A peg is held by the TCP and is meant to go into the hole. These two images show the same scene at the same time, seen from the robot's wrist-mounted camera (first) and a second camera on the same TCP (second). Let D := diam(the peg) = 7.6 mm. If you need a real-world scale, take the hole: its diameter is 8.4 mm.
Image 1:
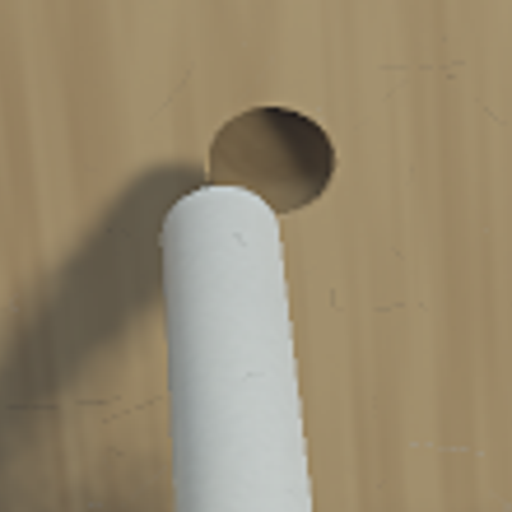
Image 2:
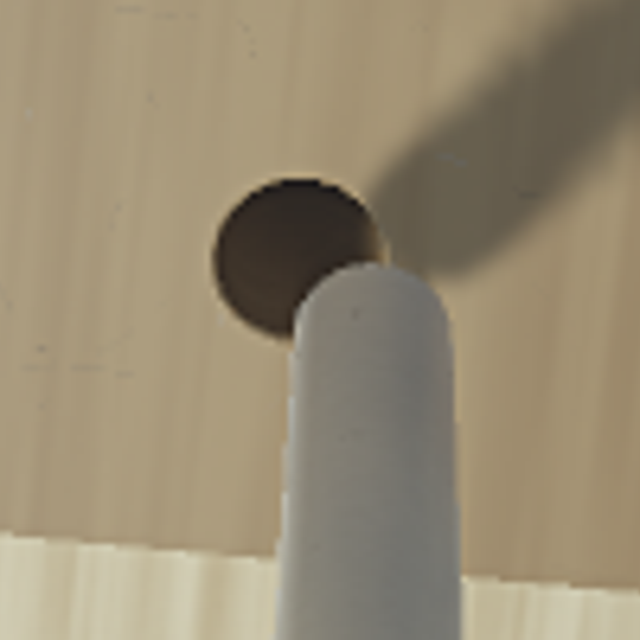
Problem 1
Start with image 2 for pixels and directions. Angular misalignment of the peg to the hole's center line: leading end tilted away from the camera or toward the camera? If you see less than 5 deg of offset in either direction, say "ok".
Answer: ok

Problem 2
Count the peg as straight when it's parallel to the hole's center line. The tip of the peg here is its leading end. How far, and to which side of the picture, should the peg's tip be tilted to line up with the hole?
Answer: 3° to the left

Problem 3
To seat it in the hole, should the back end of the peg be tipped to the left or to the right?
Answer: right

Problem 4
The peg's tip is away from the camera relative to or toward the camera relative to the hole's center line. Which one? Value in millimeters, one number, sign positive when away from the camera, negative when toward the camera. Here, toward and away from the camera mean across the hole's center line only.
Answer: 0.8

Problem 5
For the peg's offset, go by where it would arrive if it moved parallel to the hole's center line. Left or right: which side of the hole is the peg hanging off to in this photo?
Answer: right

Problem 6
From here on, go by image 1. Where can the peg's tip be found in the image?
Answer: [220, 236]

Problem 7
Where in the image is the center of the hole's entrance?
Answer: [270, 163]

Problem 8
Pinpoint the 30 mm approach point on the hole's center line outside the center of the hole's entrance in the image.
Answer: [275, 441]

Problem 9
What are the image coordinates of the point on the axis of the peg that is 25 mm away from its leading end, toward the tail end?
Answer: [241, 487]

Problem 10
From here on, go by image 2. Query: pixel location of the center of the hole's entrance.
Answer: [299, 260]

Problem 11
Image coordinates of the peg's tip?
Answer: [373, 339]

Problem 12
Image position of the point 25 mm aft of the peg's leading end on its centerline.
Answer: [369, 574]

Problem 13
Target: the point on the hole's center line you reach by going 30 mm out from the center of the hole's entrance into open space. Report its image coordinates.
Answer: [319, 533]

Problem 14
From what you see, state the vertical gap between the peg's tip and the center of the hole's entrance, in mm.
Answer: 8.7 mm

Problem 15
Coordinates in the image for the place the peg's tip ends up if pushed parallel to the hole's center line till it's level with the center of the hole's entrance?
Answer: [364, 269]

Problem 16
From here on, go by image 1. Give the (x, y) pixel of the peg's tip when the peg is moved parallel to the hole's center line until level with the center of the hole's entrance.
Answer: [221, 164]
